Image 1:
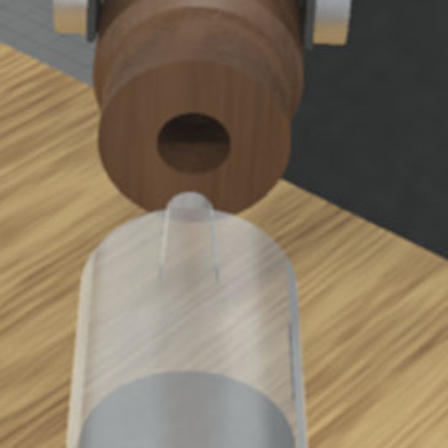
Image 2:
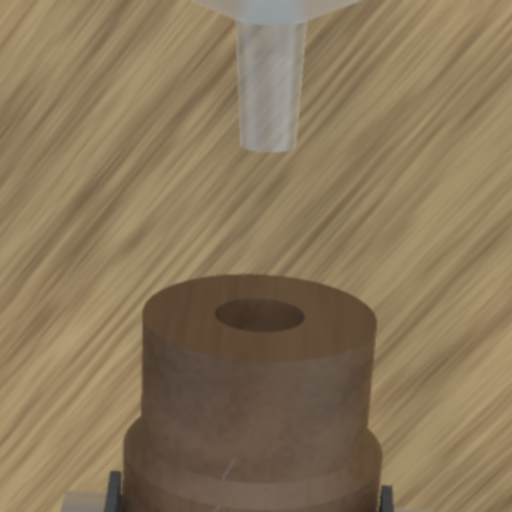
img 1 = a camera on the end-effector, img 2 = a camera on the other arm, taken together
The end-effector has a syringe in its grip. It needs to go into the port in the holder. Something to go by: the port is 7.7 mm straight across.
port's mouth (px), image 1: (193, 144)
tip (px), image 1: (189, 211)
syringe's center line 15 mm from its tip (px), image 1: (188, 311)
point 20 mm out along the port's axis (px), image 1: (186, 262)
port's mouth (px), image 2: (259, 314)
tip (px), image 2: (268, 145)
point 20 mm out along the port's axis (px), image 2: (272, 79)
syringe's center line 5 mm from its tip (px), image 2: (269, 81)
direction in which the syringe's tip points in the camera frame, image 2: [-0.01, 0.91, 0.41]
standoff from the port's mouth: 15.4 mm
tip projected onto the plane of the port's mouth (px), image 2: (258, 326)
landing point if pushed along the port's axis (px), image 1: (194, 122)
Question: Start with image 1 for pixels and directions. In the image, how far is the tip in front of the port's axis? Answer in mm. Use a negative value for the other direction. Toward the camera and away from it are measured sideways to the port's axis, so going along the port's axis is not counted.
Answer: 2.7
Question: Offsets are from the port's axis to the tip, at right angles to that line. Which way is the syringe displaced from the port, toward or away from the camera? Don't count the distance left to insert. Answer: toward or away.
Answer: toward
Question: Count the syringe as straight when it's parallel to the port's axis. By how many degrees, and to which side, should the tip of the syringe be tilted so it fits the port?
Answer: 2° to the right
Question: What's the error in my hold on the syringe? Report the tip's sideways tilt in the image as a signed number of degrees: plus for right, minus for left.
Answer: -2°
